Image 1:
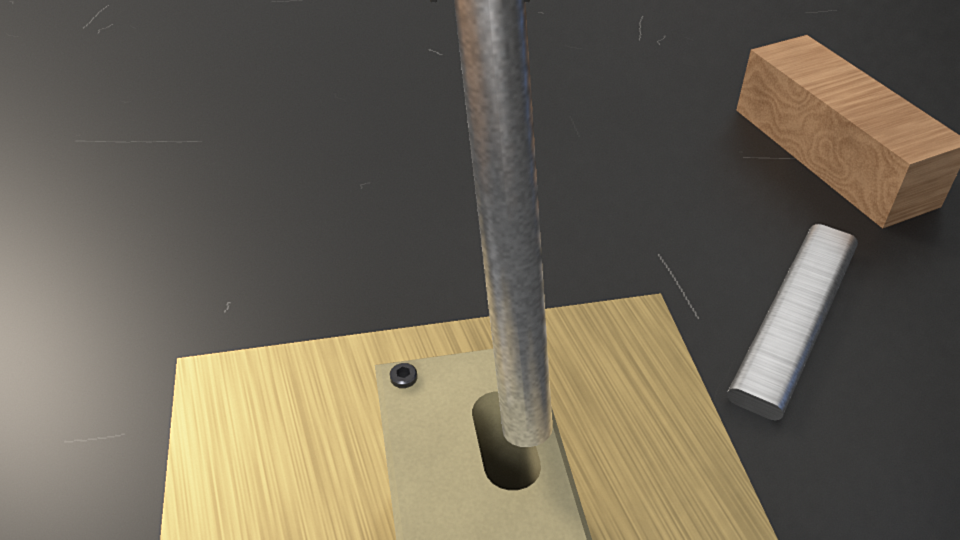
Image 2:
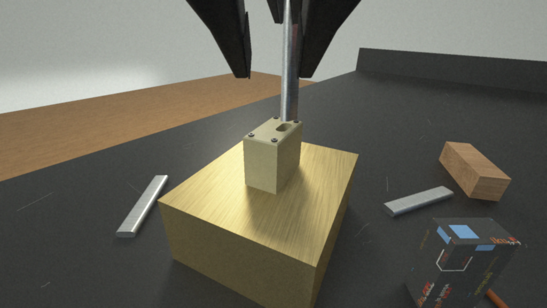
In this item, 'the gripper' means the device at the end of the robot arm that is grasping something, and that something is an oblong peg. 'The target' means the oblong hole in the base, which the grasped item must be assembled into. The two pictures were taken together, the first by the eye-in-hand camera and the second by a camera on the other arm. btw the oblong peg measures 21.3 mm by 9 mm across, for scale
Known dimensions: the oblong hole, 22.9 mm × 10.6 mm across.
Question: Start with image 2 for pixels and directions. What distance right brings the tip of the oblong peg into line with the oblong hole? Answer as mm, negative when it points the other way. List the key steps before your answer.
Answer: Bottom at [288, 119], oblong hole at [283, 127]
Gap along the axis ≈ 7.7 mm
Pushed straight in, it lands at [288, 127]
Its miss has a component of 4.6 px right
Scale that way ≈ 1.05 px/mm
Offset = 4.6 / 1.05 = 4.4 mm
Answer: -4.4
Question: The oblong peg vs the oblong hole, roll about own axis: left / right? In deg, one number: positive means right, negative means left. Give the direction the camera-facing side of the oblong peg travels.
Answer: -10
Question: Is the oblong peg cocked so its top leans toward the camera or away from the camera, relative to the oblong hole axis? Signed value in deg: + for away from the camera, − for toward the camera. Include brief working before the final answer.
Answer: If it were straight, the oblong peg would be seen about 70° from end-on
It's seen about 79° from end-on
Its top leans 79 - 70 = 9° away from the camera, so its bottom points toward the camera
Answer: 9
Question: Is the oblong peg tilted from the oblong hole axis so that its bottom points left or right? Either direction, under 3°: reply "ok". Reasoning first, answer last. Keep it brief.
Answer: Bottom at [288, 119]
50 mm back along its center line: [291, 62]
If it were straight, that would be at [291, 63]
The difference has a component of 0.4 px left
At about 1.18 px/mm, that's 0.4 / 1.18 = 0.3 mm
Its top leans asin(0.3 / 50) = 0° that way
Answer: ok
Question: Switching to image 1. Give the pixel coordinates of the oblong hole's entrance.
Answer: [505, 438]
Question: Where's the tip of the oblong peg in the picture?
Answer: [526, 403]
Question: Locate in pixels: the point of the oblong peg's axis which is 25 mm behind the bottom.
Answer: [516, 297]
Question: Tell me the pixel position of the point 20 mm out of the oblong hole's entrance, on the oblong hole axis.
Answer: [507, 370]
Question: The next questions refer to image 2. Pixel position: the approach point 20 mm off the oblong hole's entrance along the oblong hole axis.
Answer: [284, 106]
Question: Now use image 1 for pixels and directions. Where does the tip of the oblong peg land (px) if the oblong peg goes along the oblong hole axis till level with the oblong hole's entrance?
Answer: [524, 428]
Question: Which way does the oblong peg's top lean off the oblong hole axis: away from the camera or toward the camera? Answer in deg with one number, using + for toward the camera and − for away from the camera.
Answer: -7
